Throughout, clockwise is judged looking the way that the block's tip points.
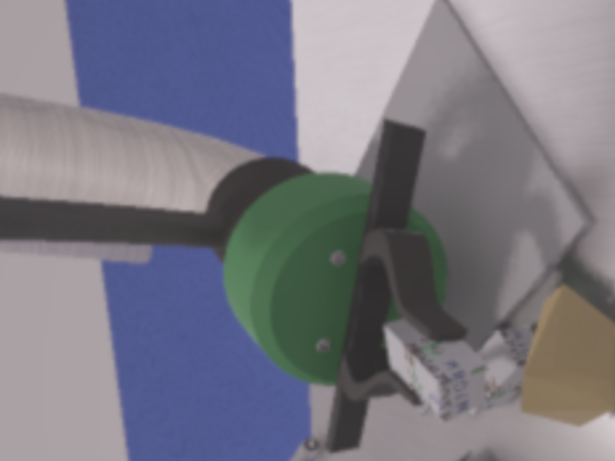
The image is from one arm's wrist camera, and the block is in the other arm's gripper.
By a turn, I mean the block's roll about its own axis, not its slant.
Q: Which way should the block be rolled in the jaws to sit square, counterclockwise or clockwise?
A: Counterclockwise
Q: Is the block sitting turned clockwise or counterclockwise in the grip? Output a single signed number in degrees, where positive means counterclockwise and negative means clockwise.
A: -20
